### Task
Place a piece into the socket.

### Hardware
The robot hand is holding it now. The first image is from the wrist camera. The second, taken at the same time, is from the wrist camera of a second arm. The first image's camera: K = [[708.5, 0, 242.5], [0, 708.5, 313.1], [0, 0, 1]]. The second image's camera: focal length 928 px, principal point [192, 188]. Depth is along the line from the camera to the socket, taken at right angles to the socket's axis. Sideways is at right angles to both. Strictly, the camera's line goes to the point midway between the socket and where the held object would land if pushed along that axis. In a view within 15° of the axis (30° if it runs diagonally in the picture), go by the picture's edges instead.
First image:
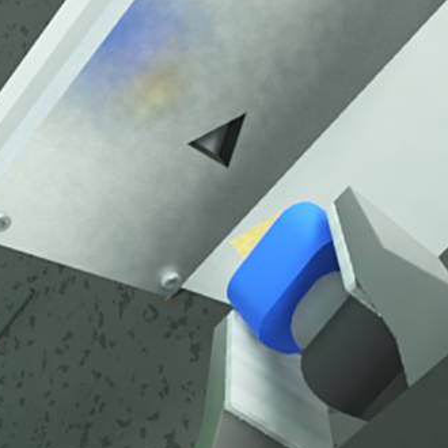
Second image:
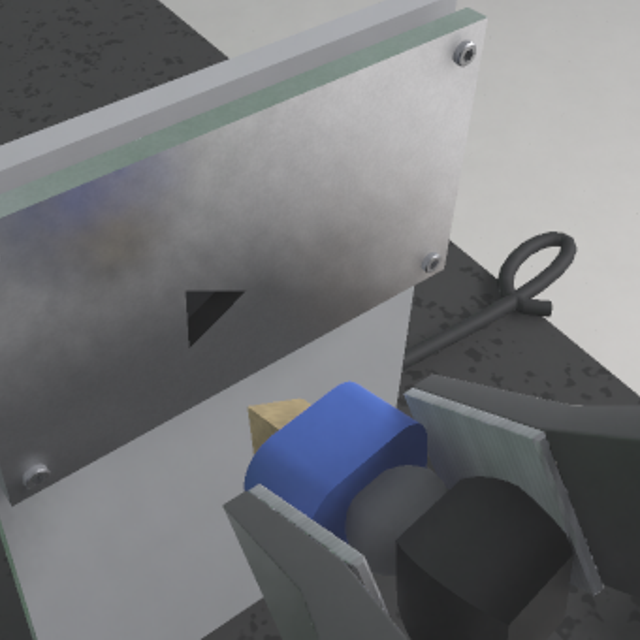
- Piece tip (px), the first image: [260, 238]
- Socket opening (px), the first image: [220, 142]
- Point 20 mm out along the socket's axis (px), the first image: [264, 198]
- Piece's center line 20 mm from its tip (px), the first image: [312, 292]
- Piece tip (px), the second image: [267, 422]
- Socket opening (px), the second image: [207, 310]
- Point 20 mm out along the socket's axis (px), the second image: [272, 380]
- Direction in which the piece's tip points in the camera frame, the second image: [-0.64, -0.33, 0.70]
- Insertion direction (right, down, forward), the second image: [-0.54, -0.51, 0.67]
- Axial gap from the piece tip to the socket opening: 2.65 cm
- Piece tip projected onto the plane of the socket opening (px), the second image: [180, 324]
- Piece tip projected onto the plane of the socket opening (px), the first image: [204, 161]
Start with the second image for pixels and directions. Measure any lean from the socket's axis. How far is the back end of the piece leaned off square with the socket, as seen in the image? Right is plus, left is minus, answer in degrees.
10°
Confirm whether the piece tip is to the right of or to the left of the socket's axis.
Left
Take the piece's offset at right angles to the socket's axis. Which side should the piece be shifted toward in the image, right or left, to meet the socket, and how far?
Right, 5.3 mm
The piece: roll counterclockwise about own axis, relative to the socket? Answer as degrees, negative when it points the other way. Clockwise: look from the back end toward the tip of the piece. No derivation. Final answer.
0
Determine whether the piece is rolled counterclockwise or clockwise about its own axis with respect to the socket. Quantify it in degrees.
0°
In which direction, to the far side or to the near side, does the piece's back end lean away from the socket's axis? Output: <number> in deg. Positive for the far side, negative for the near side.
-4
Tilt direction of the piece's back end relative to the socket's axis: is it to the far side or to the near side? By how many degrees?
4° to the near side
